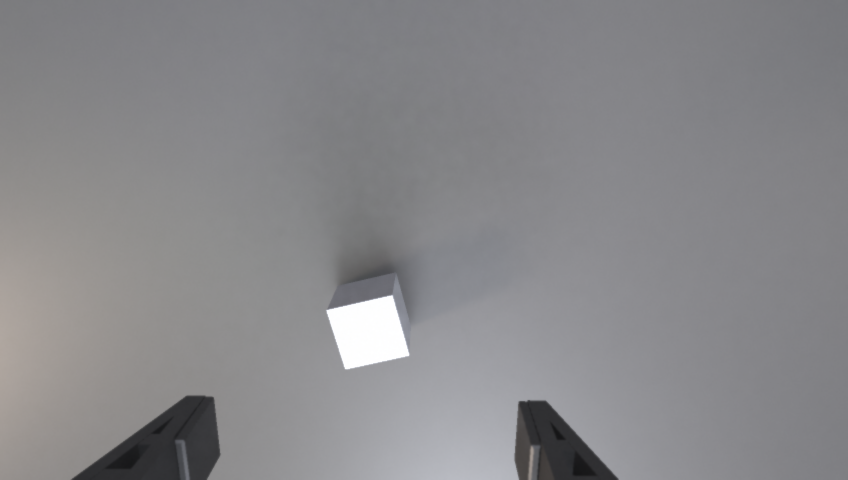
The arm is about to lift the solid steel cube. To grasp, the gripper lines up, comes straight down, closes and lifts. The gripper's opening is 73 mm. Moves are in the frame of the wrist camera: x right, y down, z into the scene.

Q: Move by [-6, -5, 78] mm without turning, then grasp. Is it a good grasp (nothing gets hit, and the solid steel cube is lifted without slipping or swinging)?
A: Yes

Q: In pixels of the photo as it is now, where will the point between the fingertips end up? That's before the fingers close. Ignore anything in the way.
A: [374, 345]

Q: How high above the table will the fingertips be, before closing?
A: 13 mm

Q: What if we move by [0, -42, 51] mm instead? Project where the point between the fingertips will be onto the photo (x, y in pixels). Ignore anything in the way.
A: [382, 250]
